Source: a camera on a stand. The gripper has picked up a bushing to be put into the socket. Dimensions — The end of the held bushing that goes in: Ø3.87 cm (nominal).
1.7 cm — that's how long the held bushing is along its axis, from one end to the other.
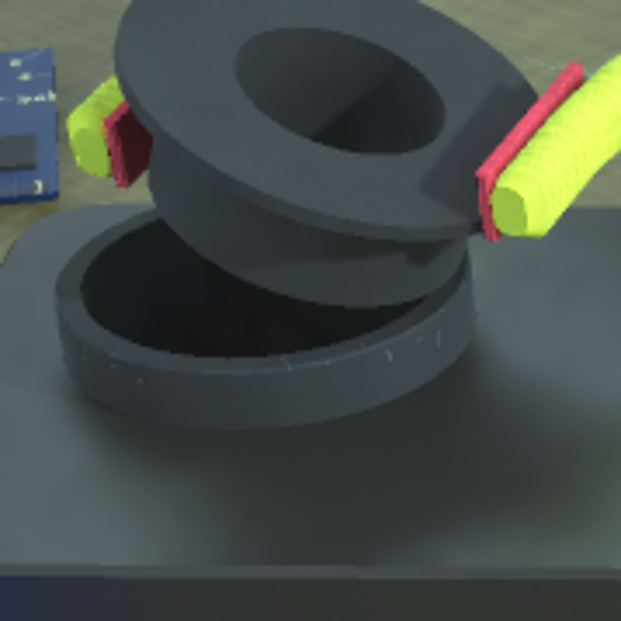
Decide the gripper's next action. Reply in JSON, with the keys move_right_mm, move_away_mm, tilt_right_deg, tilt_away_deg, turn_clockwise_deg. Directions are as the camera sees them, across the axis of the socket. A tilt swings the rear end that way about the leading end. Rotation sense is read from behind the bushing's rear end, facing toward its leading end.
{"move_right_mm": -6.4, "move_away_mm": -2.0, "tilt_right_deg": -19, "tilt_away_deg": 11, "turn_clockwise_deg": 0}
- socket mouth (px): (263, 272)
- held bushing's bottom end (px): (308, 205)
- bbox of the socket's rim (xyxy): [81, 195, 443, 357]
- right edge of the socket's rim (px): (442, 254)
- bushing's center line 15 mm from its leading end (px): (337, 104)
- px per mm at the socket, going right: 8.4
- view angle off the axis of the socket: 63.7°
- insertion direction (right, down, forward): [-0.01, 0.81, 0.58]
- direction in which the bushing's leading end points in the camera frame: [-0.36, 0.70, 0.62]
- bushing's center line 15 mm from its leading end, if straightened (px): (293, 90)
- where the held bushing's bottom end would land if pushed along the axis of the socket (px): (315, 260)
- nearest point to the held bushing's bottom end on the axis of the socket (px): (255, 218)
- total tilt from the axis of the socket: 21.6°
